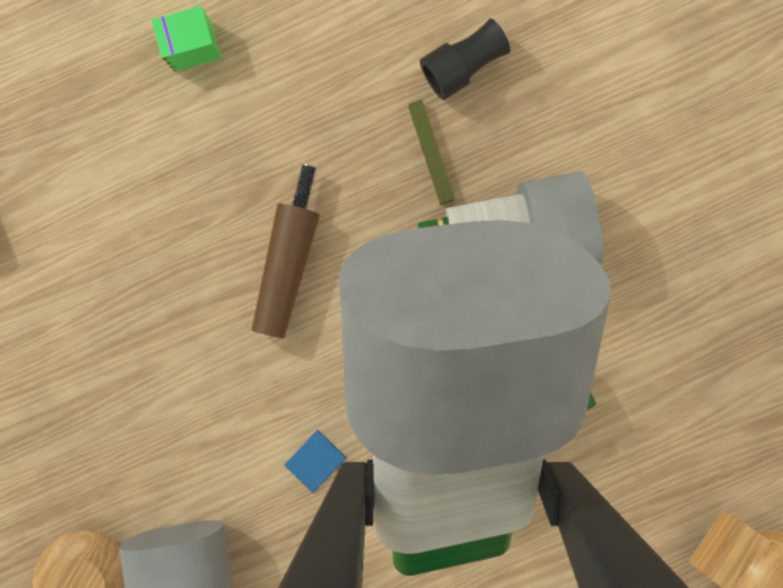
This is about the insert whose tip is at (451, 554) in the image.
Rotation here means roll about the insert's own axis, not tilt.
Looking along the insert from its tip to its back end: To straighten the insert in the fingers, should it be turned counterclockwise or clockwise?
counterclockwise
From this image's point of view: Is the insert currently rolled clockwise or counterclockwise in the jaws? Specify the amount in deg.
14° counterclockwise
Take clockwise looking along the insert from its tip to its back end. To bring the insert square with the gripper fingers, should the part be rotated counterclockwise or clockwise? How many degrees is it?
14° counterclockwise
